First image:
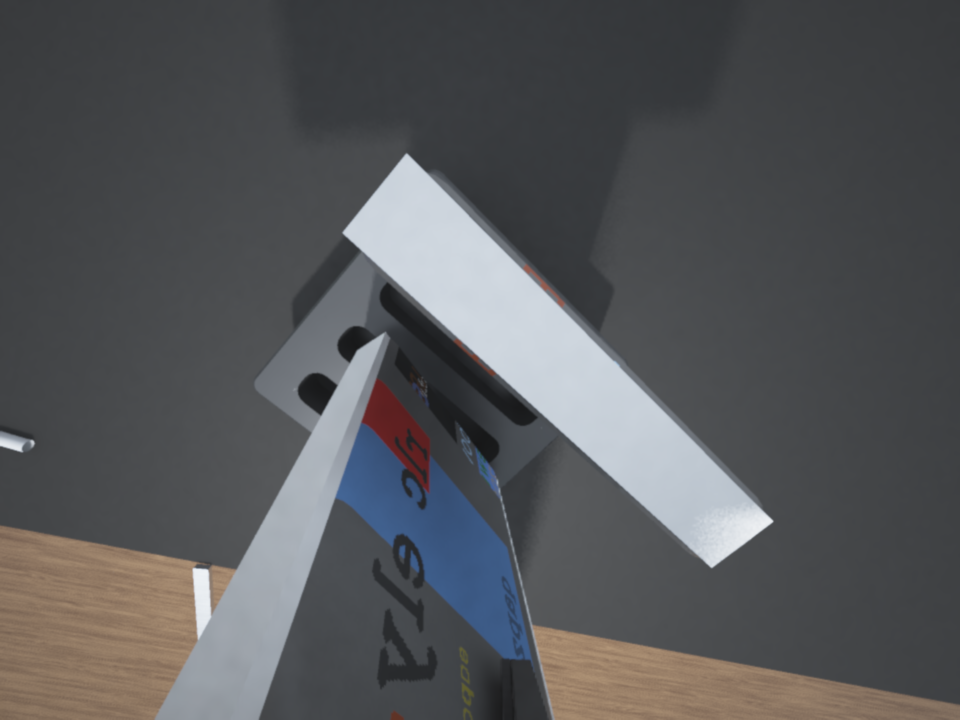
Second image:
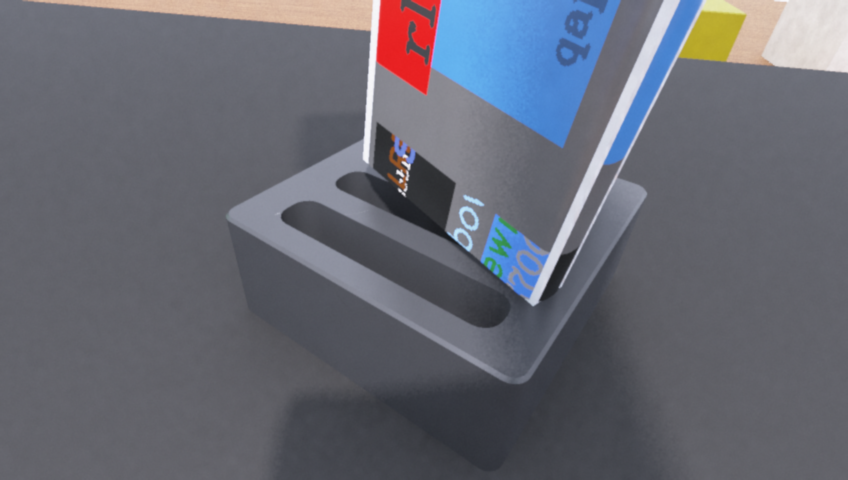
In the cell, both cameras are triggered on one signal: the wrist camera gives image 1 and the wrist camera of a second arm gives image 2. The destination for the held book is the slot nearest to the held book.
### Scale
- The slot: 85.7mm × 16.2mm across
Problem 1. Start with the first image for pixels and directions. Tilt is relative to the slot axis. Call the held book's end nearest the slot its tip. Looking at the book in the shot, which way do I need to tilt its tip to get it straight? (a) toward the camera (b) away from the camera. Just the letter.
b
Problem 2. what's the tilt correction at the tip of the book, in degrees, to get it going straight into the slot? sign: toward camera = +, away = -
-4°
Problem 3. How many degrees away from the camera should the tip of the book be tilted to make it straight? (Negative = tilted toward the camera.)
4°
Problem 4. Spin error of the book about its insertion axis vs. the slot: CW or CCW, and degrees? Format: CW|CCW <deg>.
CW 14
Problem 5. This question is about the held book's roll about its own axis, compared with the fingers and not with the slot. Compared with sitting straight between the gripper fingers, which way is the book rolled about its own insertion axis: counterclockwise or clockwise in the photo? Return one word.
counterclockwise
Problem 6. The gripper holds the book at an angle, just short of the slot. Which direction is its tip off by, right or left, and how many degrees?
Left, 5 degrees
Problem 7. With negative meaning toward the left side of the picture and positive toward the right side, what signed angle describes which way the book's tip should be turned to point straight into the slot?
+5°
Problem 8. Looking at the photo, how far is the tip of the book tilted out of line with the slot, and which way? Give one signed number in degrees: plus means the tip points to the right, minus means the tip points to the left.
-5°
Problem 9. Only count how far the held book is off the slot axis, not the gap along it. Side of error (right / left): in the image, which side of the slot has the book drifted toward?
Right
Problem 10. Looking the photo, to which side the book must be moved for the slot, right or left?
Left
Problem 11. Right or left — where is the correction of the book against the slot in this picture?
Left
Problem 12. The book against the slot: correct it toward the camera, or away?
toward the camera
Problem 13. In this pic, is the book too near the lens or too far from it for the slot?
Too far
